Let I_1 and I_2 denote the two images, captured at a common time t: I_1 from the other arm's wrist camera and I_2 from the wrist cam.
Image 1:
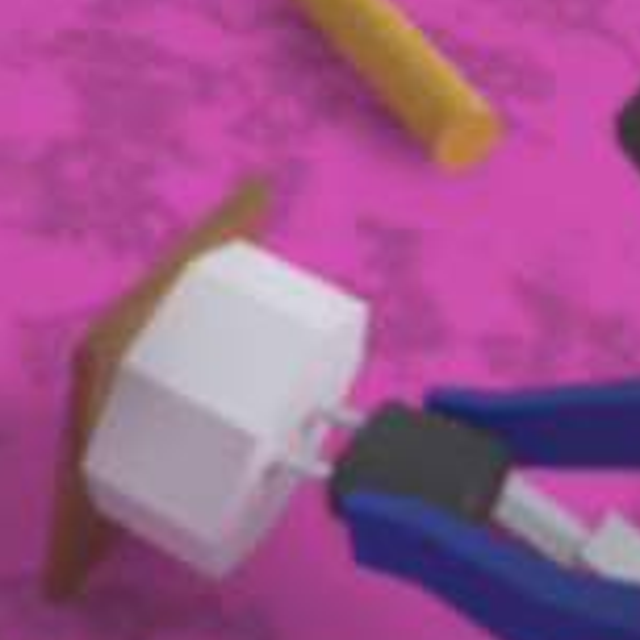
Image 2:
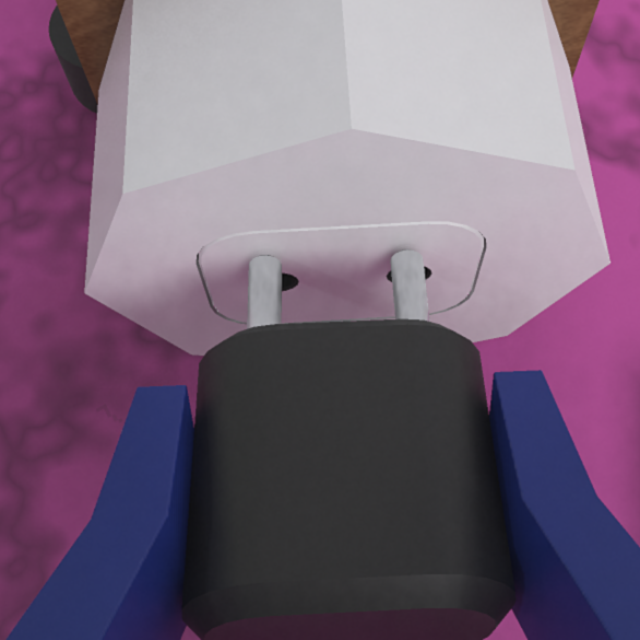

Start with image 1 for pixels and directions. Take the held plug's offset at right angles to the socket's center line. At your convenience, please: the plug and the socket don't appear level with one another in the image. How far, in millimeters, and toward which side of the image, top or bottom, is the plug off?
Toward the top, 4.4 mm
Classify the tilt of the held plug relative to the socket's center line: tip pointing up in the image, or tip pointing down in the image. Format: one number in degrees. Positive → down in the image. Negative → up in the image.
7
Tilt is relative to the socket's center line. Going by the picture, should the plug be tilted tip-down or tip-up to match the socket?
tip-up
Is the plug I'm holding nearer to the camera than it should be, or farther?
It's nearer than it should be.
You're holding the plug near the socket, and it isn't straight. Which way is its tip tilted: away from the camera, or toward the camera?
away
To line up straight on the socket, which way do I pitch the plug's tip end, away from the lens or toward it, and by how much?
Toward the lens, 9°
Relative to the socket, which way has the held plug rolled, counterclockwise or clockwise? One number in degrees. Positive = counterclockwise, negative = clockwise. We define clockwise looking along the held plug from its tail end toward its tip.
0
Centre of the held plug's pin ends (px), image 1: (297, 430)
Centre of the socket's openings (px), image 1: (289, 447)
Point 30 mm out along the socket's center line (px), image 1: (399, 509)
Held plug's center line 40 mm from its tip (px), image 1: (452, 492)
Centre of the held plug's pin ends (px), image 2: (336, 259)
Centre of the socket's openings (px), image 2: (342, 278)
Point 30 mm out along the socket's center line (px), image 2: (356, 491)
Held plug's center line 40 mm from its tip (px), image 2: (347, 553)
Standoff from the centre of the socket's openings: 0.0007 m
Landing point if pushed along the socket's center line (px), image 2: (335, 255)
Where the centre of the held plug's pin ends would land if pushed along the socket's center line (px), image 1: (294, 428)
